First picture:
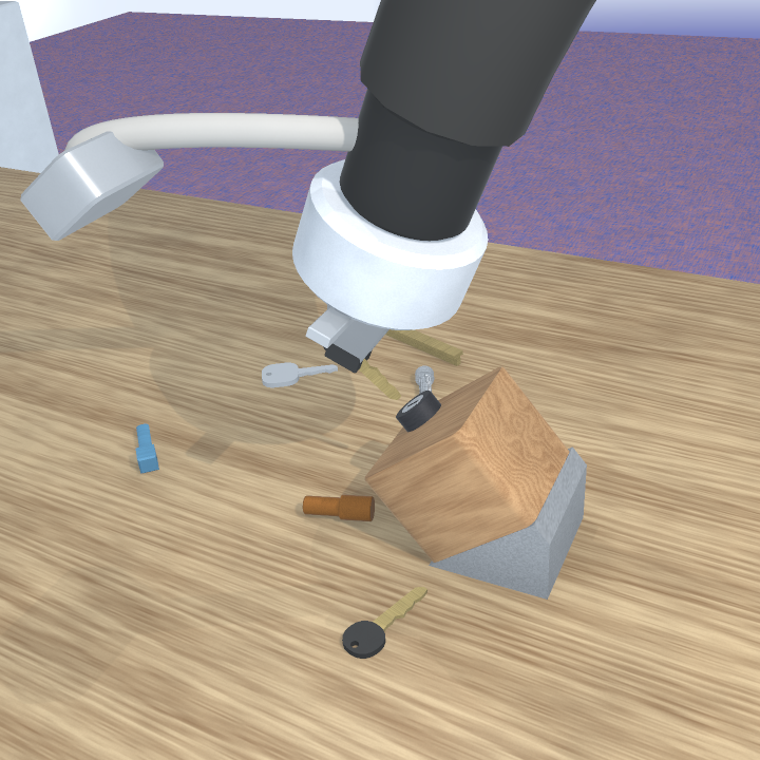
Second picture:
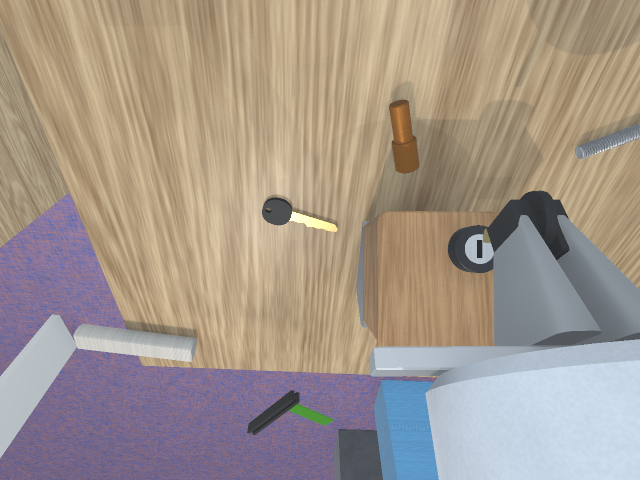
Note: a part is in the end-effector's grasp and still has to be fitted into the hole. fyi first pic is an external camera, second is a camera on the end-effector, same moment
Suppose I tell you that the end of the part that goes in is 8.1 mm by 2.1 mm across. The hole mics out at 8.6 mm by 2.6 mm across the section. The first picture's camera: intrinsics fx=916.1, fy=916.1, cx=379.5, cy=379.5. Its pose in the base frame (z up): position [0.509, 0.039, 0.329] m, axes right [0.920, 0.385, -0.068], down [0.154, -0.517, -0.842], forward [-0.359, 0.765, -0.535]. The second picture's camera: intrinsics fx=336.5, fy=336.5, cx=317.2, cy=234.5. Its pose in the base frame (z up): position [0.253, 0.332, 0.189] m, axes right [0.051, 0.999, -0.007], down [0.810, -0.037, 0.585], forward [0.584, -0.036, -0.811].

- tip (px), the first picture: x=399, y=397
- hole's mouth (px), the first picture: x=412, y=403
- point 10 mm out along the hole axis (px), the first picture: x=400, y=389
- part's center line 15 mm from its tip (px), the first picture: x=378, y=378
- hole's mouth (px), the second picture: x=479, y=249
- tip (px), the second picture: x=485, y=239
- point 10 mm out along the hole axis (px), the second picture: x=490, y=248
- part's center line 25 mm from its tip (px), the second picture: x=510, y=229
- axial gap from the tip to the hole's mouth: 6.3 mm
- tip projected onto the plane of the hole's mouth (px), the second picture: x=478, y=240
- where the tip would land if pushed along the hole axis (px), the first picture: x=406, y=407
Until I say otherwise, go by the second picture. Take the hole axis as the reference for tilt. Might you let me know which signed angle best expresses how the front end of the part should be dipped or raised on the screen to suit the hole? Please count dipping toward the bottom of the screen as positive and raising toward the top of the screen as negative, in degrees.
-6°
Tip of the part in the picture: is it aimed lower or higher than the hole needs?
lower
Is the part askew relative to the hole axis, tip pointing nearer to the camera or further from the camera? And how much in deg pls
further, 5 deg
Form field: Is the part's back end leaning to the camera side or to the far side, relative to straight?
The back end leans 5° to the camera side.
